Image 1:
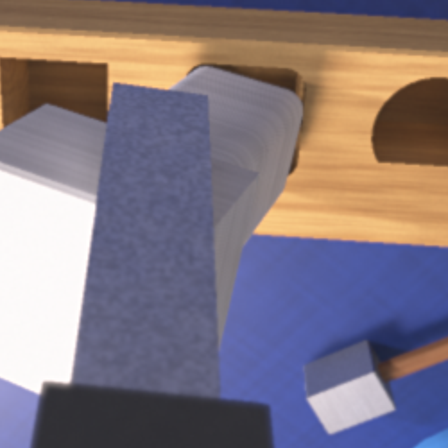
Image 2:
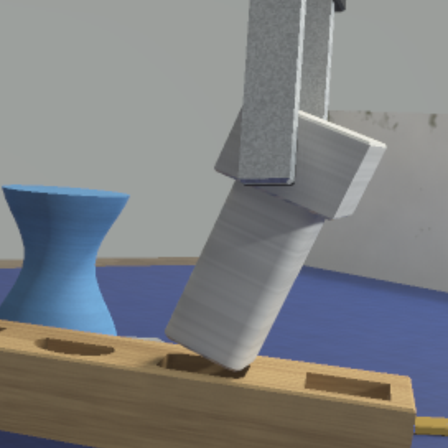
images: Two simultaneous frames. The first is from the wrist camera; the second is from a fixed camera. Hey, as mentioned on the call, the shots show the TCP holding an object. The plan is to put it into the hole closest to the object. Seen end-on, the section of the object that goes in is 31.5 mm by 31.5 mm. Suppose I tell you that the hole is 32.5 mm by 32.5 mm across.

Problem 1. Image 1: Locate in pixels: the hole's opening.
[242, 122]

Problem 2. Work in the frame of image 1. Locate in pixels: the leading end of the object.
[238, 132]

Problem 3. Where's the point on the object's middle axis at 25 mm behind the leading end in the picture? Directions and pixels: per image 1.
[205, 165]

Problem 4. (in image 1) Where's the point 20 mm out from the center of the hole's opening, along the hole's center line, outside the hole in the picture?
[242, 153]

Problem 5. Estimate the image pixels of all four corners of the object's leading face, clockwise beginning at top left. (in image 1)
[197, 65], [303, 97], [278, 197], [179, 164]

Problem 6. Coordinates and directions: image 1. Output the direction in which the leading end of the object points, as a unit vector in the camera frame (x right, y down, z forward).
[0.36, -0.37, 0.86]

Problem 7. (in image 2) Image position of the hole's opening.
[204, 365]

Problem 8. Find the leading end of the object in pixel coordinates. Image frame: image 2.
[208, 348]

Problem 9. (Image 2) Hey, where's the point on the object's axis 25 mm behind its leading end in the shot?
[236, 290]

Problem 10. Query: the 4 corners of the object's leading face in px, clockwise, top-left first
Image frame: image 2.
[163, 336], [185, 326], [252, 360], [233, 372]

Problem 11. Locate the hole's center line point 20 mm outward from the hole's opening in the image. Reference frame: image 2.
[209, 314]

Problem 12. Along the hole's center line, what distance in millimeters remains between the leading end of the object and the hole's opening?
6.7 mm

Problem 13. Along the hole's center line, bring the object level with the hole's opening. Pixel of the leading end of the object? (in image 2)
[206, 365]

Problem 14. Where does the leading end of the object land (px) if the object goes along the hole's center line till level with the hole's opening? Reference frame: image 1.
[238, 122]

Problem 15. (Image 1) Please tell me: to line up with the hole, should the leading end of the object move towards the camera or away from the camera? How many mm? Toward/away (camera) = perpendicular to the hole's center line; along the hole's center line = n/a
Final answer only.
0.0 mm

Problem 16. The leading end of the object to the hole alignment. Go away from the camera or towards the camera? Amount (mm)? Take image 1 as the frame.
0.0 mm

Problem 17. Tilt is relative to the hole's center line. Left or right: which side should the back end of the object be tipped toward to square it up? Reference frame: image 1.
Right

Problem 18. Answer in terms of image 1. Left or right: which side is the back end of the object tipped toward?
Left

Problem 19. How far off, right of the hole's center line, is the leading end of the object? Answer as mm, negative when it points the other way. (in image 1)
-1.0

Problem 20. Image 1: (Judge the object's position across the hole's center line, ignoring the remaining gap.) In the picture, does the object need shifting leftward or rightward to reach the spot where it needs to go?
It needs shifting rightward.

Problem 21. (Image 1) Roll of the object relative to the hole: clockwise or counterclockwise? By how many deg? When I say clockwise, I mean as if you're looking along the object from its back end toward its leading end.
7.3 degrees clockwise

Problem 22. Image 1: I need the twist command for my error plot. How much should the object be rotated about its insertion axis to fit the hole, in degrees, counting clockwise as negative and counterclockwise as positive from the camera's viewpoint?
7.3°
